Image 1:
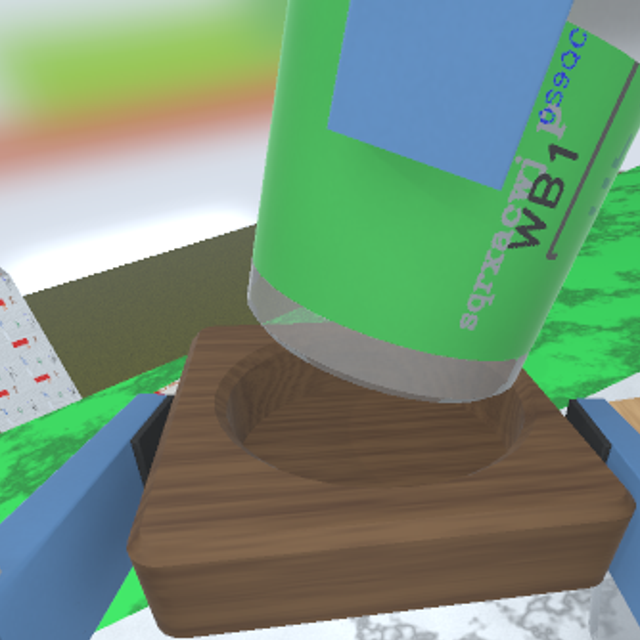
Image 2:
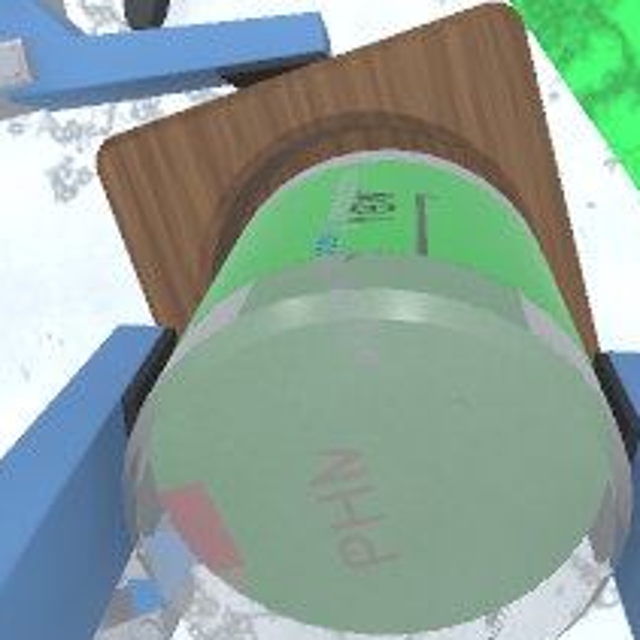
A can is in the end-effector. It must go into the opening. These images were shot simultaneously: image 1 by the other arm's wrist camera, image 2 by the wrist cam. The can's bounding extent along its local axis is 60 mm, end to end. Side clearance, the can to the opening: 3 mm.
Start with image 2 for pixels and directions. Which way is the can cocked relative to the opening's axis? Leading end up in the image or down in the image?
up
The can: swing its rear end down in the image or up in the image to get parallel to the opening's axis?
up
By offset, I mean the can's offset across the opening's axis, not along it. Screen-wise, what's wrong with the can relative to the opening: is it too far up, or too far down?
It's too far down on the screen.
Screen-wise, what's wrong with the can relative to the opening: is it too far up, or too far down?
It's too far down on the screen.
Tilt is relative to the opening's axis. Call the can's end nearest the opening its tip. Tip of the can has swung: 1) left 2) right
1
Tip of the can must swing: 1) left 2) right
2
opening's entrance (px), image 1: [376, 387]
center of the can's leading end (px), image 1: [384, 335]
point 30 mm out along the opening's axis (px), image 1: [381, 229]
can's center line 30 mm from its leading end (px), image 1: [435, 170]
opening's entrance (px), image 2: [368, 299]
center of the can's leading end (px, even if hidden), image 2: [387, 311]
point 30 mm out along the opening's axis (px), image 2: [344, 327]
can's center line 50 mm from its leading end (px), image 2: [377, 481]
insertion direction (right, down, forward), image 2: [0.10, -0.30, 0.95]
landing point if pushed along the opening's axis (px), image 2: [392, 303]
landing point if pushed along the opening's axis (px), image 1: [383, 377]
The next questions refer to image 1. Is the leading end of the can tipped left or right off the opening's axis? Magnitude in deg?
left, 15 deg
